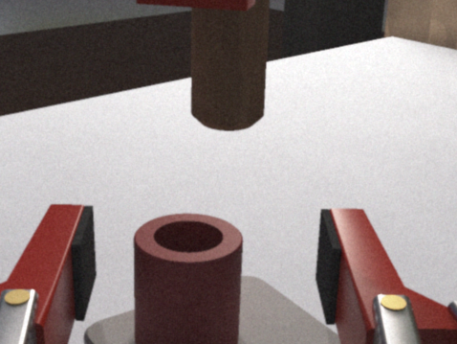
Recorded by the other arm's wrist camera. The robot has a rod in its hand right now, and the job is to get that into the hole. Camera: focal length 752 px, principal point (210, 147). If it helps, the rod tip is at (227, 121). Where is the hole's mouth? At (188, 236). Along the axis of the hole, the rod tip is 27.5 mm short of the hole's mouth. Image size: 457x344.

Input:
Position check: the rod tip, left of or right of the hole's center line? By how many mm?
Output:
7.8 mm right

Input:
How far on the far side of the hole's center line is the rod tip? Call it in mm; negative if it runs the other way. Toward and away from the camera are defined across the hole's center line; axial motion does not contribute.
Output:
-0.6

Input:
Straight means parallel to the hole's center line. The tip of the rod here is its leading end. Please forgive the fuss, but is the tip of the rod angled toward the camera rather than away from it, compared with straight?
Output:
No

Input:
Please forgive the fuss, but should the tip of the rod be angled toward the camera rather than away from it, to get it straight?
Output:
Yes

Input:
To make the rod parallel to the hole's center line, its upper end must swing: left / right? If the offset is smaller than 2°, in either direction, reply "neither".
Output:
neither

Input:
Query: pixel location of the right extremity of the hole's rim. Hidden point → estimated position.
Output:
(223, 236)

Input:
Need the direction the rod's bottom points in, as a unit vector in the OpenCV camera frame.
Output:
[-0.02, 0.93, 0.38]

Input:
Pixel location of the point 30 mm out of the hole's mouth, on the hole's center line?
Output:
(190, 108)

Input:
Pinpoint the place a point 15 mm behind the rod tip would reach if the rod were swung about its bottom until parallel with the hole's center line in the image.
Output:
(229, 51)

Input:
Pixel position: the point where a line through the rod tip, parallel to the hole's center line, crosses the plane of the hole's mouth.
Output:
(223, 238)

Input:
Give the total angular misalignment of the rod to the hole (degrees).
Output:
2
